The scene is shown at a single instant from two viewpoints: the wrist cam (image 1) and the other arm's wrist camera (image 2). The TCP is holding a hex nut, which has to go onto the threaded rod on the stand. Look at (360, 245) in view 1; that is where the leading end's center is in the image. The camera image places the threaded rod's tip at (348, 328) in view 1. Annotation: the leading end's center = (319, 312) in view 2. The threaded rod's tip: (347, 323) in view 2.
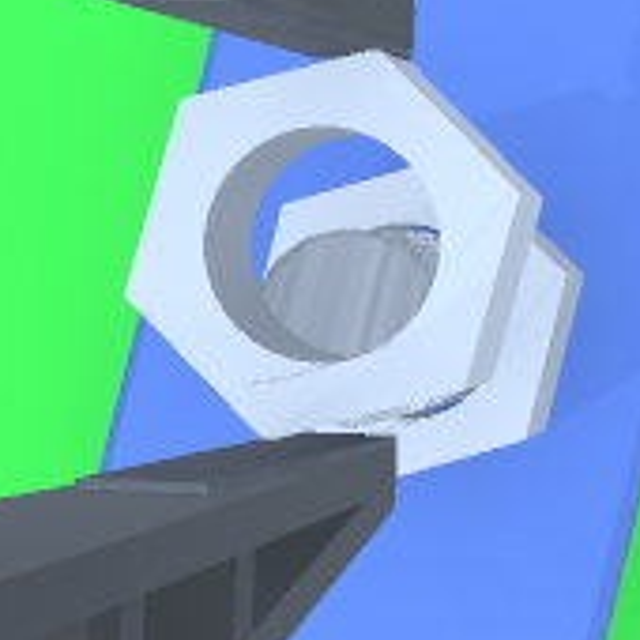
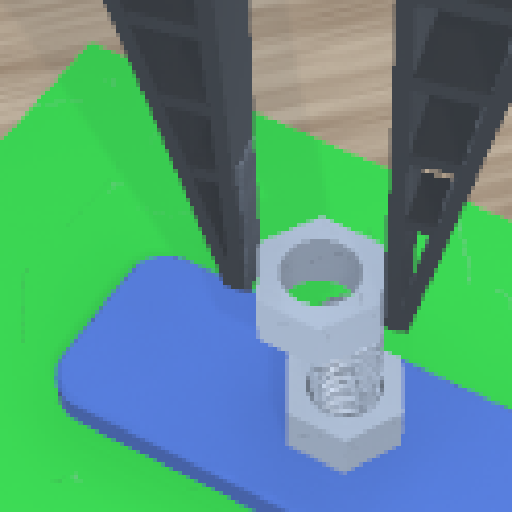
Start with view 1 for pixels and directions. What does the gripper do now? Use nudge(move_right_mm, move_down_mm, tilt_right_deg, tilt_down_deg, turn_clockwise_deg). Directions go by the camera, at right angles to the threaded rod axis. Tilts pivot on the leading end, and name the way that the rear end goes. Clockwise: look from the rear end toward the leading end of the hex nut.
nudge(-0.7, 4.8, 0, 0, 0)
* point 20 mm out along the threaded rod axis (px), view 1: (264, 338)
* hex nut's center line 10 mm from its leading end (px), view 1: (322, 244)
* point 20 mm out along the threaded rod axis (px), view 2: (352, 241)
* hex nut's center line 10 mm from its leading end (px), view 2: (320, 272)
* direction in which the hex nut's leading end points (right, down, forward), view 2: [0.01, 0.55, 0.84]
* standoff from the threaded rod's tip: 0.1 mm
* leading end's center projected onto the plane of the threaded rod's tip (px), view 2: (319, 312)
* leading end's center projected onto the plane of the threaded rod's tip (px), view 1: (361, 245)
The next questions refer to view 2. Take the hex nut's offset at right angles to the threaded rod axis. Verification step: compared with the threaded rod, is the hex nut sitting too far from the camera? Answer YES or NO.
YES
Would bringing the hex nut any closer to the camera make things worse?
No
